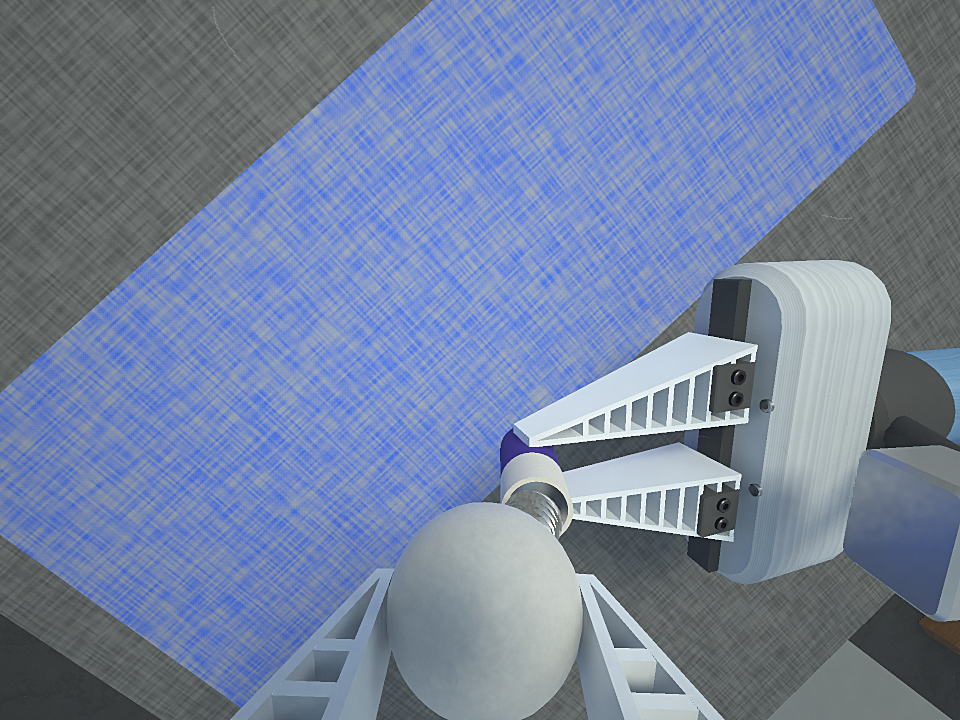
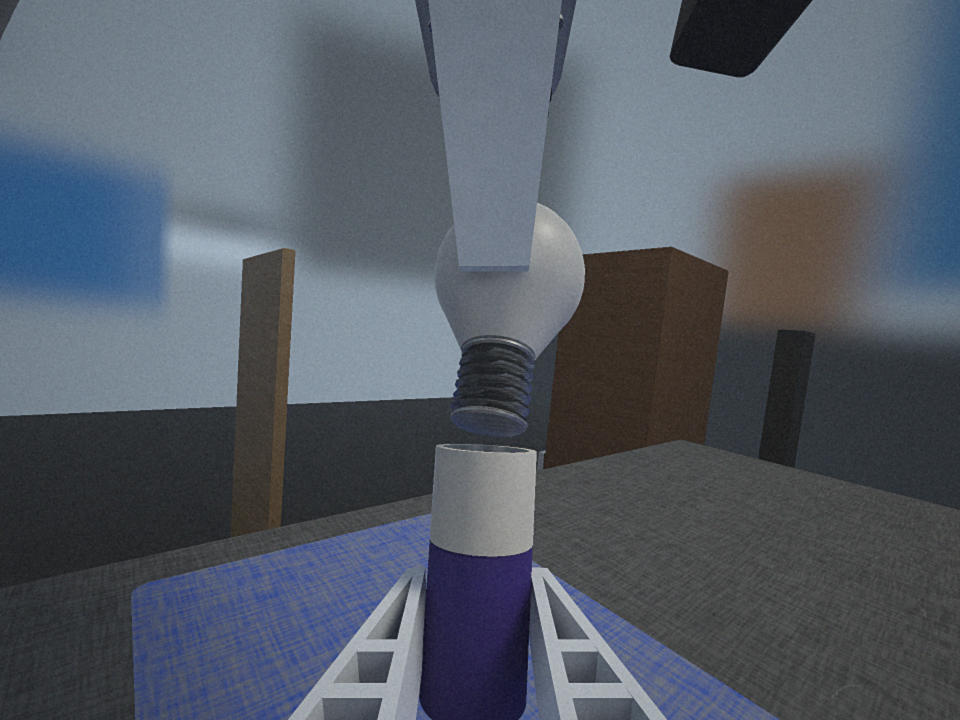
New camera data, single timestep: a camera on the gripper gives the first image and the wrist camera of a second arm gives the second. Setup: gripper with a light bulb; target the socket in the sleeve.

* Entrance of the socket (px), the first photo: (536, 510)
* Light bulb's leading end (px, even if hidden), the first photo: (532, 518)
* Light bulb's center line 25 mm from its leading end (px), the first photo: (505, 565)
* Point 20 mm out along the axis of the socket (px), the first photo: (544, 553)
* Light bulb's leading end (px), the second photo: (488, 425)
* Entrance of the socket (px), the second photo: (486, 448)
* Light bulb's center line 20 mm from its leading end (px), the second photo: (499, 342)
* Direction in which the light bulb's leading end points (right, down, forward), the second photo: [-0.14, 0.90, -0.42]
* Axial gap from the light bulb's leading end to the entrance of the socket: 4.6 mm
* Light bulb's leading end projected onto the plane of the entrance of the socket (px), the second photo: (486, 447)
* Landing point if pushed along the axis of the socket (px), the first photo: (531, 509)
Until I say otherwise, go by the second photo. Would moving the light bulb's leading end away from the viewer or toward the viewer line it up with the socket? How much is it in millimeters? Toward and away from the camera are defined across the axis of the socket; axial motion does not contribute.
1.5 mm toward
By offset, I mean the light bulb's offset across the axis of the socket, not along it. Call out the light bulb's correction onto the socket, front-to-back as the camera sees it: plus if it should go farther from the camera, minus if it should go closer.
-1.5 mm
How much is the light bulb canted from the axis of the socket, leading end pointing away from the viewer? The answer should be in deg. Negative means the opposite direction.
-19
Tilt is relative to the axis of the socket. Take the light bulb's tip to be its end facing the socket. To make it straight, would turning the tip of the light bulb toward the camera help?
No
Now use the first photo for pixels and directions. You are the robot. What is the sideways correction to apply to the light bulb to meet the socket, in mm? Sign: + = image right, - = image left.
+1.5 mm
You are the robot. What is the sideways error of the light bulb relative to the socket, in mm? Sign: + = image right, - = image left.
-1.5 mm
